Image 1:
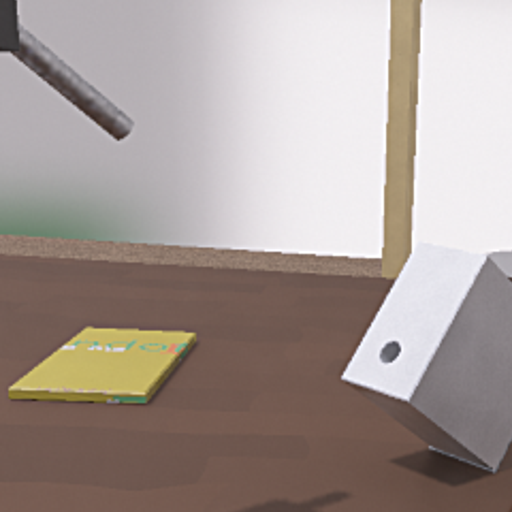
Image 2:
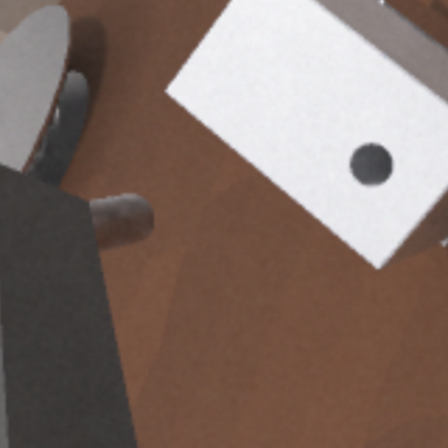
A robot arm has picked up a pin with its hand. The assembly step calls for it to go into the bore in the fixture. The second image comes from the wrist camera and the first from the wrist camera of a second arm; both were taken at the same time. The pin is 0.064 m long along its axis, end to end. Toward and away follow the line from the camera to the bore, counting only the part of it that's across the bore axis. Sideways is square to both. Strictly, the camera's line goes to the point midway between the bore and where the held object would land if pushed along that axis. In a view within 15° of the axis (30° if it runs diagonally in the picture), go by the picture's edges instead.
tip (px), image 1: x=124, y=129
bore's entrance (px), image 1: x=389, y=352
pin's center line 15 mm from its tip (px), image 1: x=61, y=77
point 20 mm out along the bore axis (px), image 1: x=342, y=312
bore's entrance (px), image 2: x=371, y=165
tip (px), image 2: x=131, y=218
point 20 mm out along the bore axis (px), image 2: x=333, y=173
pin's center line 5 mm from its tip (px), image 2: x=111, y=223
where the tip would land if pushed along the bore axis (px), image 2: x=367, y=167
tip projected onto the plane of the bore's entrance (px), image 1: x=388, y=350
